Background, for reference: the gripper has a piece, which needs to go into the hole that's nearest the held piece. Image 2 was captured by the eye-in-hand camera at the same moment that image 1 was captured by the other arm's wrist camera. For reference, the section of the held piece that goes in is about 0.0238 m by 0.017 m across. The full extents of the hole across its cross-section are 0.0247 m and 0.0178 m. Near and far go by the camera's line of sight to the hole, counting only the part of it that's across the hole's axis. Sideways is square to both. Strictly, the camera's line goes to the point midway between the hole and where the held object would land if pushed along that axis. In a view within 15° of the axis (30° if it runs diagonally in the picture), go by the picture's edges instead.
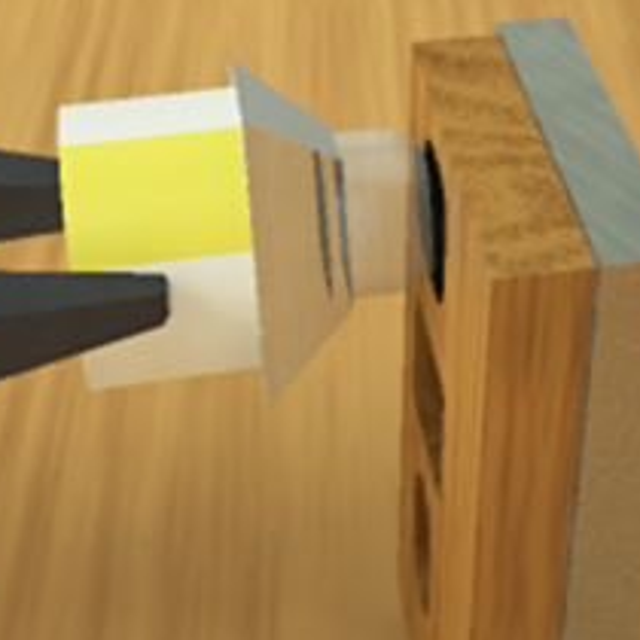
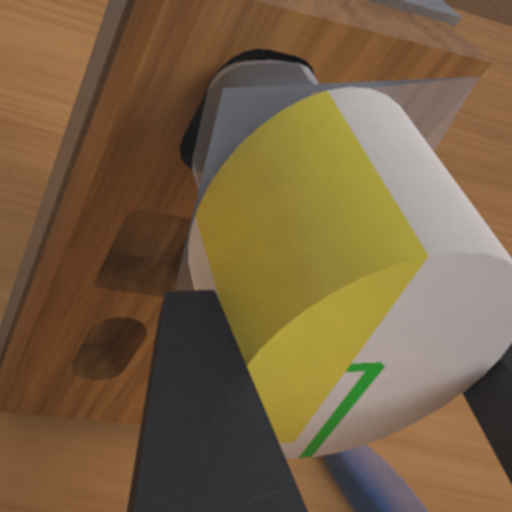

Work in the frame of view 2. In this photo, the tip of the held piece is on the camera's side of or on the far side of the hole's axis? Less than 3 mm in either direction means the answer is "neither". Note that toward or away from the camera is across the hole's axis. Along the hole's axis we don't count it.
neither
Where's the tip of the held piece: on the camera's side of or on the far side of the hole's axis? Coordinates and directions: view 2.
camera's side
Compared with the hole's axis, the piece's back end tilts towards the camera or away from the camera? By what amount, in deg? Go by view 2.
away, 1°
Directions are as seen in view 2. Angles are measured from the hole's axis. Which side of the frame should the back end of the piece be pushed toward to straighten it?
Right
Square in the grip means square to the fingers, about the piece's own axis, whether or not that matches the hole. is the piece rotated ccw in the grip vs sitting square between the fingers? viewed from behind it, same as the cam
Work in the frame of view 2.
yes
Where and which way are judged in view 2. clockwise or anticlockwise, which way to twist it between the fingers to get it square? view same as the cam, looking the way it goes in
clockwise
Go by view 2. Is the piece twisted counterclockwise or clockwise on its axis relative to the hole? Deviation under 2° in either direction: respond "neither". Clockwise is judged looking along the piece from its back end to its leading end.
counterclockwise
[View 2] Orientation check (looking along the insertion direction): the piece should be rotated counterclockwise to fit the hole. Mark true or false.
False
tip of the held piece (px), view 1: [423, 206]
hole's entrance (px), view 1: [433, 221]
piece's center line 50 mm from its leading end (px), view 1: [89, 247]
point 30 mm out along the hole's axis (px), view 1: [235, 241]
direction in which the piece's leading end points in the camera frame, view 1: [0.98, -0.10, 0.14]
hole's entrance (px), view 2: [244, 119]
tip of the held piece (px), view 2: [242, 112]
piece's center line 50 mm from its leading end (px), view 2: [352, 366]
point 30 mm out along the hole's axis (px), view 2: [302, 239]
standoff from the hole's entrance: 1 mm
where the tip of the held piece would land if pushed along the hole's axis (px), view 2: [240, 108]
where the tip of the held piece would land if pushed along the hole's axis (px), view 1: [432, 205]
